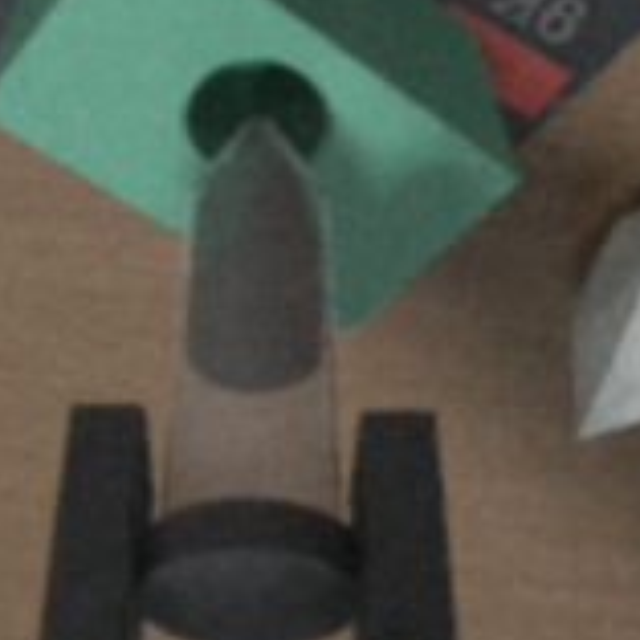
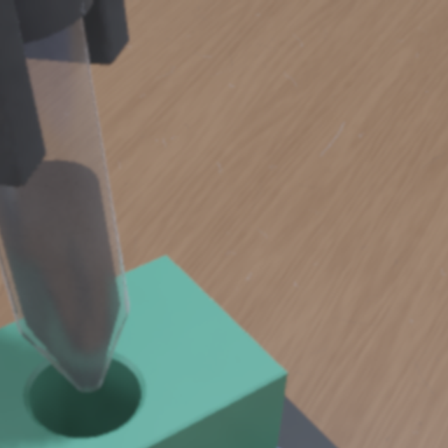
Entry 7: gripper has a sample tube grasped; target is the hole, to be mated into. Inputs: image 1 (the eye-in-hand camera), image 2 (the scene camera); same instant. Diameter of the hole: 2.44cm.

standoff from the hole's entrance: 4 mm
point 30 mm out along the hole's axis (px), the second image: [73, 288]
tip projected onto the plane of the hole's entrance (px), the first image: [258, 118]
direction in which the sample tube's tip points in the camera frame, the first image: [0.02, -0.71, 0.71]
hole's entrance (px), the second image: [85, 391]
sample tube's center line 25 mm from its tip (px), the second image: [68, 292]
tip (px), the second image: [89, 382]
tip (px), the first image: [258, 129]
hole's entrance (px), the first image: [256, 124]
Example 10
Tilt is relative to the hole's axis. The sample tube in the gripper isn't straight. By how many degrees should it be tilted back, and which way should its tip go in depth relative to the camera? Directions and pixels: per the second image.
3°, tip away from the camera
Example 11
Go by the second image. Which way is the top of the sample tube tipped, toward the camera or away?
away
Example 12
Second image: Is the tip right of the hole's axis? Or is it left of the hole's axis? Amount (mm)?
1 mm right
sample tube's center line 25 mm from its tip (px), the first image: [256, 234]
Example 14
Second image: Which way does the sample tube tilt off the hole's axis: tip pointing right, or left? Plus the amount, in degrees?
5° right
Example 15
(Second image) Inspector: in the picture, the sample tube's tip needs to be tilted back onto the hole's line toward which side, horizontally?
Left
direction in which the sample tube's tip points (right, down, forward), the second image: [0.07, 0.67, 0.74]
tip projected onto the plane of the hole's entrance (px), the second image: [90, 393]
